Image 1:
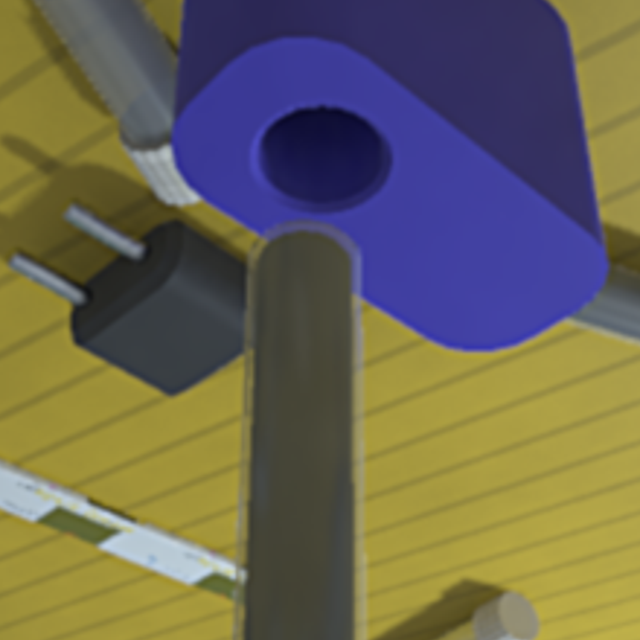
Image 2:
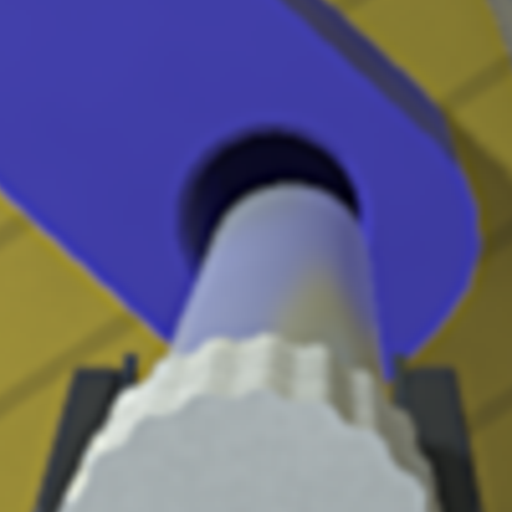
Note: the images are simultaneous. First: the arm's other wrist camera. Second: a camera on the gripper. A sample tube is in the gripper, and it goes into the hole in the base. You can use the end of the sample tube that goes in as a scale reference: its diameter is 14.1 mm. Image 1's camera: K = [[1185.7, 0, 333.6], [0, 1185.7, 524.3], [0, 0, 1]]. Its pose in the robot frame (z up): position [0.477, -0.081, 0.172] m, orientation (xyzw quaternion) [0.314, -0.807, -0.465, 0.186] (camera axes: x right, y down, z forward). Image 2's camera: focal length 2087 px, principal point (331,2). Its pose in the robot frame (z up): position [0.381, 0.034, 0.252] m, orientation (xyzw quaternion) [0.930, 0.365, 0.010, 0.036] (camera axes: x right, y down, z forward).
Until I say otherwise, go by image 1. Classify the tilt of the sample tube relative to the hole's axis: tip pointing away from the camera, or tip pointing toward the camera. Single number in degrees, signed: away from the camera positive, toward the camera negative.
-3

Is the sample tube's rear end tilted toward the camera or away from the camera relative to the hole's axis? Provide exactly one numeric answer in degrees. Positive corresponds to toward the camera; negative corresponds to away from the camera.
-3

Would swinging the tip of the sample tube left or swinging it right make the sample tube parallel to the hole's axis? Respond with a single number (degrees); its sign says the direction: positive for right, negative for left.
0
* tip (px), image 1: (304,254)
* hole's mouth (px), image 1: (321,161)
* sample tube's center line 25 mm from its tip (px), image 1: (302,422)
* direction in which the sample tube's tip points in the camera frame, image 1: [0.00, -0.89, 0.45]
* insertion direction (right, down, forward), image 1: [-0.01, -0.87, 0.50]
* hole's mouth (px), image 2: (273,220)
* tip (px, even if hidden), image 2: (290,264)
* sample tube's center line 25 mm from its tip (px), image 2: (284,312)
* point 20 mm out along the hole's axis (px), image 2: (265,261)
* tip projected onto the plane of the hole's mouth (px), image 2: (295,228)
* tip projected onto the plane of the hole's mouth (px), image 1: (305,157)
